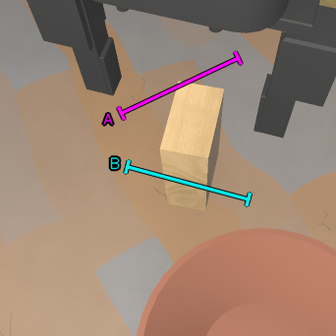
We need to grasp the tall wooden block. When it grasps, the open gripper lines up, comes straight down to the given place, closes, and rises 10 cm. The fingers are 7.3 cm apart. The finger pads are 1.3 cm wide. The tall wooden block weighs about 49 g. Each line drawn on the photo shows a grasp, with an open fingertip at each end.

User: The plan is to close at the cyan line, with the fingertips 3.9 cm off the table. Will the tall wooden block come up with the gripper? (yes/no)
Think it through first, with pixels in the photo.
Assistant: Open fingertips: [127, 166] and [248, 199]
Way in: clear.
The fingers overlap it by 3.5 cm from their tips.
Width at the pads: 2.5 cm
Once gripped, the pads press on it head-on.
Weight: about 49 g
Center of mass: [193, 151], 2.0 cm horizontally from the middle of where it's gripped
The pads can hold that.
Answer: yes
